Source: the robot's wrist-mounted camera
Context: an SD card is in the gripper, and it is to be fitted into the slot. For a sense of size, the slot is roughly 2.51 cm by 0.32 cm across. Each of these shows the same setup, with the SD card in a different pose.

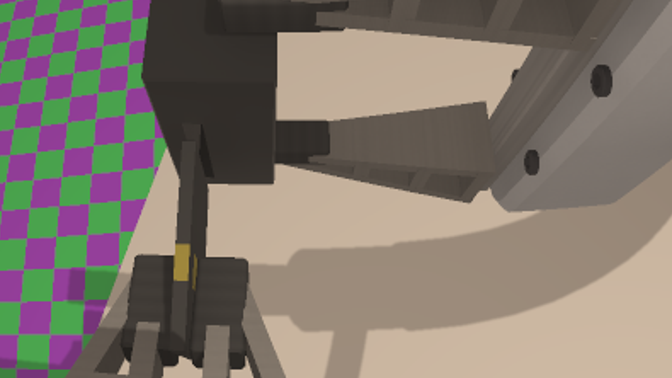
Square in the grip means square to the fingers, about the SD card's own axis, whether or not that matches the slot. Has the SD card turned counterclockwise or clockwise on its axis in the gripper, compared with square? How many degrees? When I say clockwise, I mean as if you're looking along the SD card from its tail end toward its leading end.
0°

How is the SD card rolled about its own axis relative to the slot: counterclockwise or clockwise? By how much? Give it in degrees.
0°

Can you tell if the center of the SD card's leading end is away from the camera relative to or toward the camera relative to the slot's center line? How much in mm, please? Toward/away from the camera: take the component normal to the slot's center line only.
0.3 mm away

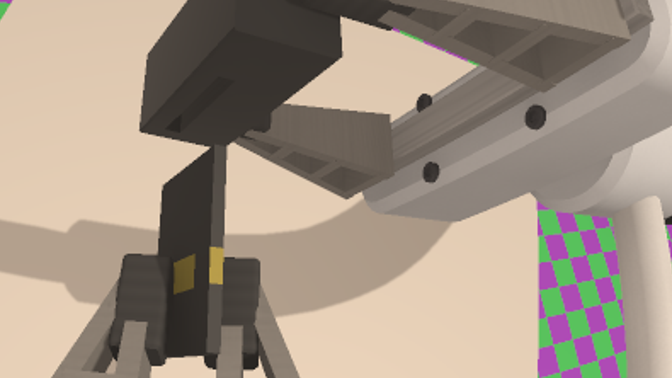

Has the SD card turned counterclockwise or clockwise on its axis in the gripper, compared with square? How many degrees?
28° clockwise

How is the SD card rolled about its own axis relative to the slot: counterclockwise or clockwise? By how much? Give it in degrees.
0°

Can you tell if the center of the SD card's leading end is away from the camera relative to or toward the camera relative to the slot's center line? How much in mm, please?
0.0 mm

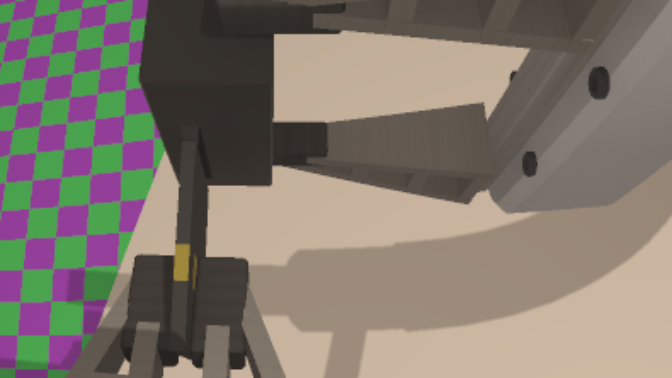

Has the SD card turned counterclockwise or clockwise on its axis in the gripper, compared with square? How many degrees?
0°

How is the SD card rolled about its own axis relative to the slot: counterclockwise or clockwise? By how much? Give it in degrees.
0°

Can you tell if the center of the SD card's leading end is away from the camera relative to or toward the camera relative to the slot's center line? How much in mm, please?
0.0 mm

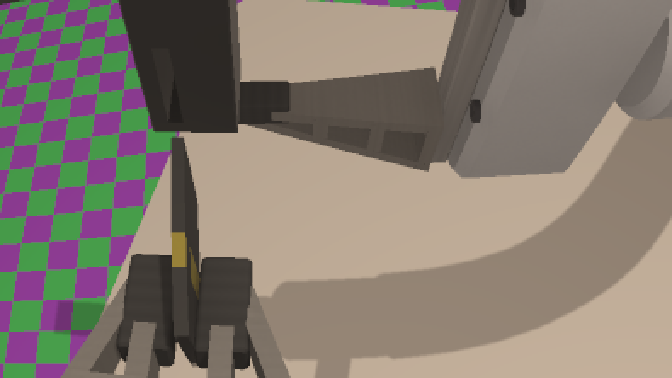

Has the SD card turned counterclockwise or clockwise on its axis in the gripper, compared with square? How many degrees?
0°

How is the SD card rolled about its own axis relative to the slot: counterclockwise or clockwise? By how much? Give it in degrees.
0°

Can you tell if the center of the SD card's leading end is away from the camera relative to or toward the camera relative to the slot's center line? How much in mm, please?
3.0 mm toward

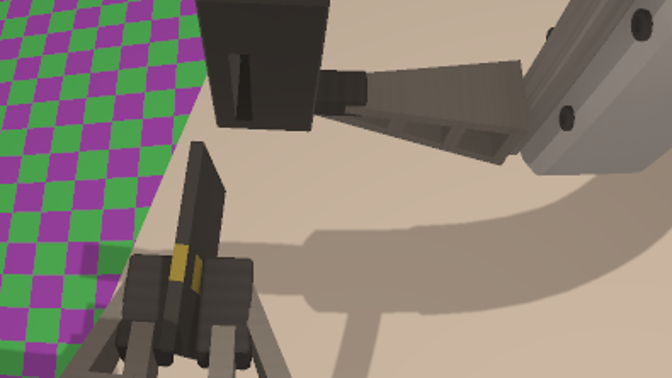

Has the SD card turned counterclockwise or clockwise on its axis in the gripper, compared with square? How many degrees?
5° counterclockwise

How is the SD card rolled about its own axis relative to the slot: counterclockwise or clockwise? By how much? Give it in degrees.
5° counterclockwise

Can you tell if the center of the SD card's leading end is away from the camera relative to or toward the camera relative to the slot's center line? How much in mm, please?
5.3 mm away

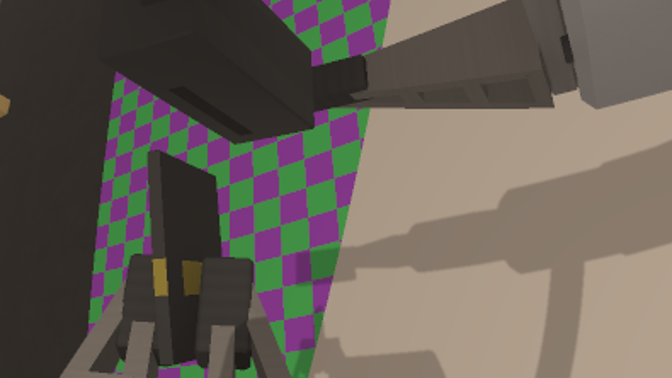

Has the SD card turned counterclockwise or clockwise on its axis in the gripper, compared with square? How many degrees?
16° counterclockwise

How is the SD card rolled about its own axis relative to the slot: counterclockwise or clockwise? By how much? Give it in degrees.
11° clockwise

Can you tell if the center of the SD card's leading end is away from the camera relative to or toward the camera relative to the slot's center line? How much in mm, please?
7.0 mm toward

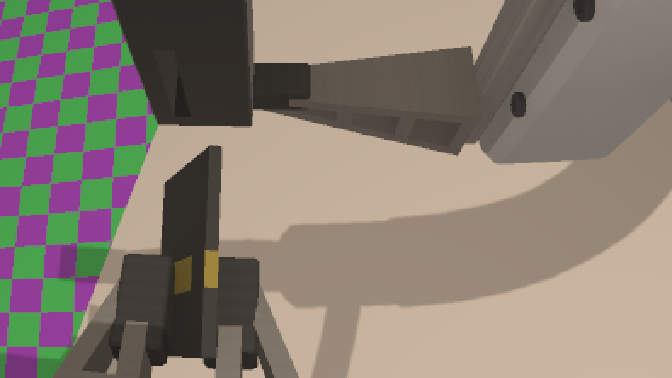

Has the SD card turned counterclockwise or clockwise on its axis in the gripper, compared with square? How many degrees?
25° clockwise

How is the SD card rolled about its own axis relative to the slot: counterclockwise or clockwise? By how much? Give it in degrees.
25° clockwise

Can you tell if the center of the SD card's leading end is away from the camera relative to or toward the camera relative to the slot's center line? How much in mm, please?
6.3 mm away
